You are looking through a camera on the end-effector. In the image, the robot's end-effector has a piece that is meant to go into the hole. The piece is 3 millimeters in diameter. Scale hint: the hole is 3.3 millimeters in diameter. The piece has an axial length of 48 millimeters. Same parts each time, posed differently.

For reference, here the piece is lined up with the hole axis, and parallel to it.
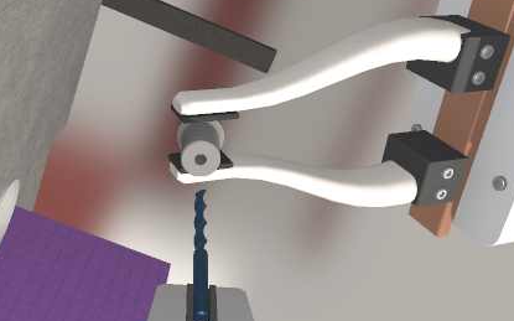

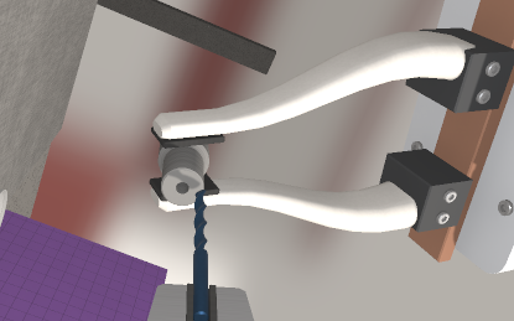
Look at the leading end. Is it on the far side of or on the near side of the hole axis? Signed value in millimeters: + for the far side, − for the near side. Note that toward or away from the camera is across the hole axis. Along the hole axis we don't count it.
+0.2
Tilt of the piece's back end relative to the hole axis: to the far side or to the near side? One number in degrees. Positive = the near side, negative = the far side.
0
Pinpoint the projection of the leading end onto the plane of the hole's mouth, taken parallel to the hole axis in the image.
[200, 189]

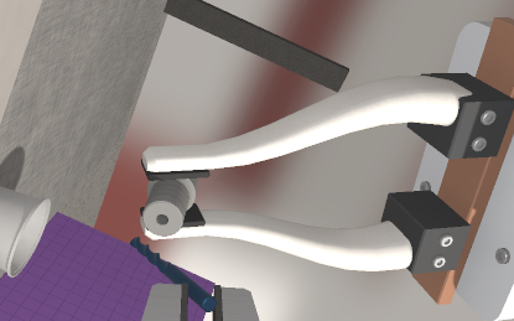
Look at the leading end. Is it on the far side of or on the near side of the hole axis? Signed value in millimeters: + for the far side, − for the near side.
+3.2
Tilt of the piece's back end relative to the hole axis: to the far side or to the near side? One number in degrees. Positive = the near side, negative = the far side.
+26
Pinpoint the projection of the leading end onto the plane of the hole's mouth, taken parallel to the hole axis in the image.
[141, 223]

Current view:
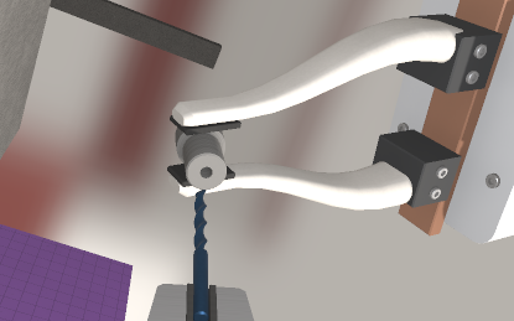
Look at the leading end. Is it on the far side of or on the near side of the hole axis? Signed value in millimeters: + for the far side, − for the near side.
-0.5
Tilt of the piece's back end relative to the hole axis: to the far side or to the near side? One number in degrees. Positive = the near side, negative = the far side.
+1
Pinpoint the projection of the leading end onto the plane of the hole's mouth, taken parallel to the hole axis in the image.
[196, 172]

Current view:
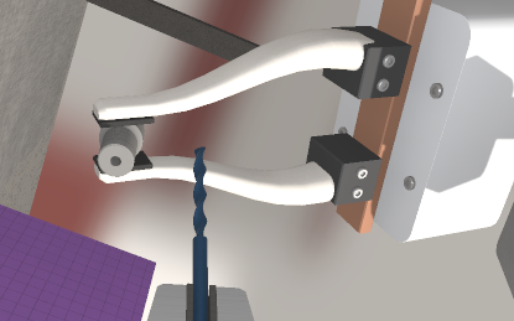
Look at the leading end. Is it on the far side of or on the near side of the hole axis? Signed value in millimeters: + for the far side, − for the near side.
-23.5
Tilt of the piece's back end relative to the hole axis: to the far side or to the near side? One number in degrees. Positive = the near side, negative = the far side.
-18
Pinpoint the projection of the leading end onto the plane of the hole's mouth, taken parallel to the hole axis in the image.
[200, 96]

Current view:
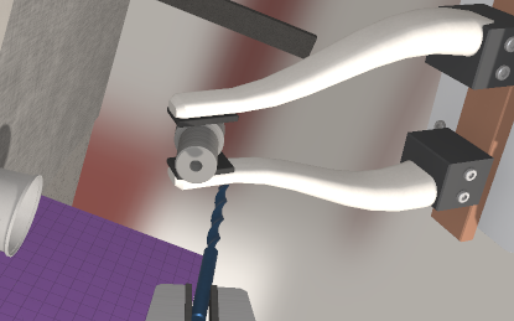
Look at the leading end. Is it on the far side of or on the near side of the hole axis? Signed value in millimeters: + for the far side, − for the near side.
+0.3
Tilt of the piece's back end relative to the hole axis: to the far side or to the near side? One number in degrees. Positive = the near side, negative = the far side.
-2
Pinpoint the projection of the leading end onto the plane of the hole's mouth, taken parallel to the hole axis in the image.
[224, 169]

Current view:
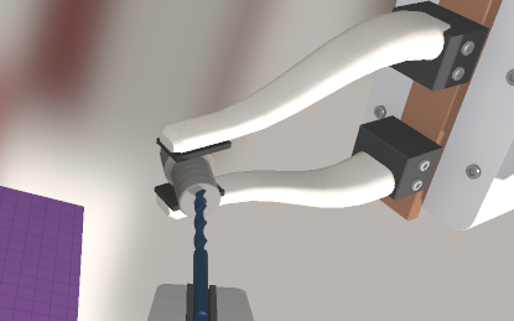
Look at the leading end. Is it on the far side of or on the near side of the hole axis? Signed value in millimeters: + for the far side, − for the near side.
-3.0
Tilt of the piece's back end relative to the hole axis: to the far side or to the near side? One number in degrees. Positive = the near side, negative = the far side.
+10
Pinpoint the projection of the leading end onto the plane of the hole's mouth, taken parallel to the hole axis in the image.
[200, 192]

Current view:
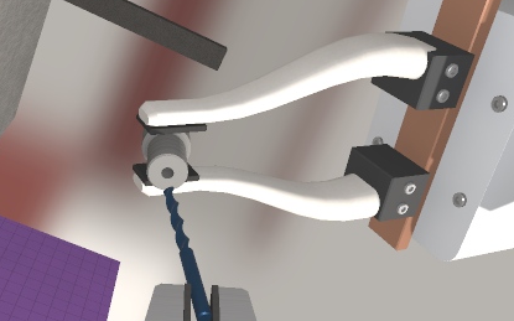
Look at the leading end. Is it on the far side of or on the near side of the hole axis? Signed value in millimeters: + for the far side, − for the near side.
-1.6
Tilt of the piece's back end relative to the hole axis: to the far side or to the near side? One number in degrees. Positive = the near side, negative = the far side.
-1
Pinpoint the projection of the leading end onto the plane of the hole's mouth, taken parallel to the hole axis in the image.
[167, 167]
